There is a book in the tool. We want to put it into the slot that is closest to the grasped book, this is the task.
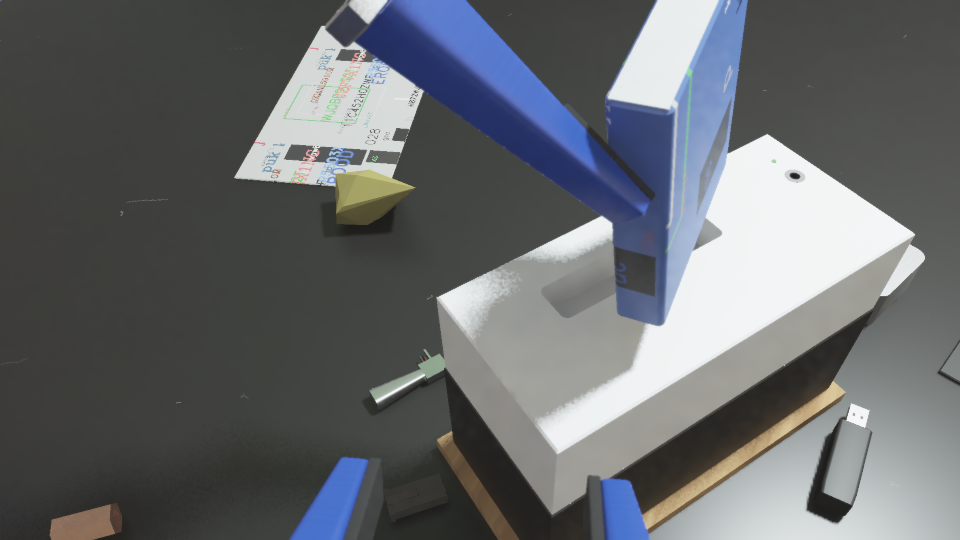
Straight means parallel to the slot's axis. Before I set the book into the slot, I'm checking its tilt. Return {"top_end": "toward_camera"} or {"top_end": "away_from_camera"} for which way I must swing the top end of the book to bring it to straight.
{"top_end": "away_from_camera"}
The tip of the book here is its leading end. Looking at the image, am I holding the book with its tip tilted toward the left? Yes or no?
No
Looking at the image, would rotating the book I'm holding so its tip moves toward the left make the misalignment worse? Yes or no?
No
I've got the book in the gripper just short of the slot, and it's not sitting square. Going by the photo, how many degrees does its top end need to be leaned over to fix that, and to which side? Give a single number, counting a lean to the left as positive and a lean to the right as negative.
-6°
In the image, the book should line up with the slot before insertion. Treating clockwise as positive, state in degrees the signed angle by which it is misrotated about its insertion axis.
-32°
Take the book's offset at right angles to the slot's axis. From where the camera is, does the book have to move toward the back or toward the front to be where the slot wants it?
back
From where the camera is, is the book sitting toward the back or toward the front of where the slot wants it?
front
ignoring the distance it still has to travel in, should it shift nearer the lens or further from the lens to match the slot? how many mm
further from the lens, 4.2 mm
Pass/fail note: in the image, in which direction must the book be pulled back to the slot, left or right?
Left
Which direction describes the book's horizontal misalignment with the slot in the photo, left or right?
Right
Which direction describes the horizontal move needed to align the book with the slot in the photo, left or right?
Left
